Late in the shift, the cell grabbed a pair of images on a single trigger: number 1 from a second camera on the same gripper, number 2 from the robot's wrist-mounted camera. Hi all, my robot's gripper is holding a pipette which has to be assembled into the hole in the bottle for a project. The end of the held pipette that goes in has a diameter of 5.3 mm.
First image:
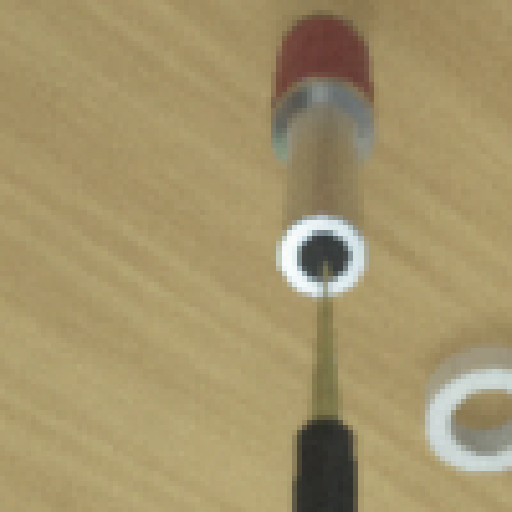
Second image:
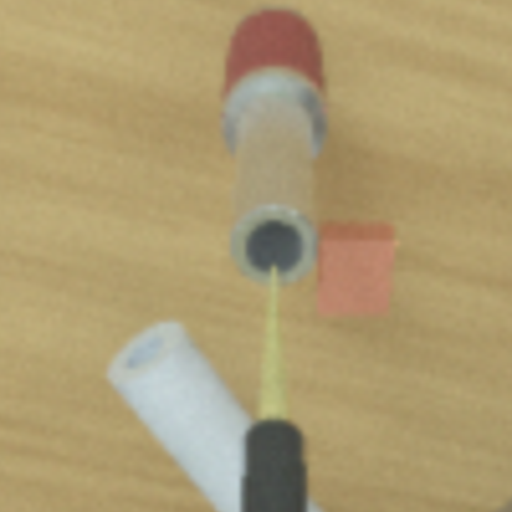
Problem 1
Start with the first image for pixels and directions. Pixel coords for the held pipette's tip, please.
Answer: (325, 266)

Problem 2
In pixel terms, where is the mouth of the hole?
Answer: (323, 257)

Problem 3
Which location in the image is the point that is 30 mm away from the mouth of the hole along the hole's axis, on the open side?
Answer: (322, 344)

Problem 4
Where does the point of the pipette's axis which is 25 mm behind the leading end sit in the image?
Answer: (325, 340)

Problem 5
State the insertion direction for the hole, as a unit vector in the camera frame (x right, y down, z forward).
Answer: [0.00, -0.64, 0.77]

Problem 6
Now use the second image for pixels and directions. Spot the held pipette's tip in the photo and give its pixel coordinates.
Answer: (274, 267)

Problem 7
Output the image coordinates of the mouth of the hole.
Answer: (274, 248)

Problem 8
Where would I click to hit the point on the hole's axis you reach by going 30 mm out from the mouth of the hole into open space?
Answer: (274, 334)

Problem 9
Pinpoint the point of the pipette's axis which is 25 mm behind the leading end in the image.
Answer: (274, 341)

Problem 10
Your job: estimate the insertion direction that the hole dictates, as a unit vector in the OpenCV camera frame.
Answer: [0.00, -0.64, 0.77]

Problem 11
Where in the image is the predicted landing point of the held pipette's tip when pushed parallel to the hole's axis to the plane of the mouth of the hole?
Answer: (274, 253)

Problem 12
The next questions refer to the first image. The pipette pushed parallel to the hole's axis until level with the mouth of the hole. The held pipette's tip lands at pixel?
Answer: (325, 252)

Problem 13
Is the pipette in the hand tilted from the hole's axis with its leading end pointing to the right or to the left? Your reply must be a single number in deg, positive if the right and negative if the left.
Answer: 0
